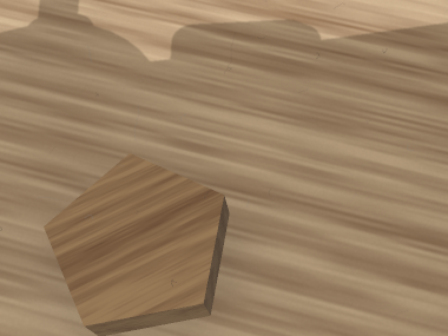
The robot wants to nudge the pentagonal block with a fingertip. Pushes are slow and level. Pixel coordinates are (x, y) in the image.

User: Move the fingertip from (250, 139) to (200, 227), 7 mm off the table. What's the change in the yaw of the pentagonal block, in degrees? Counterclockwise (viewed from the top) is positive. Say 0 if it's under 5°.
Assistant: -28
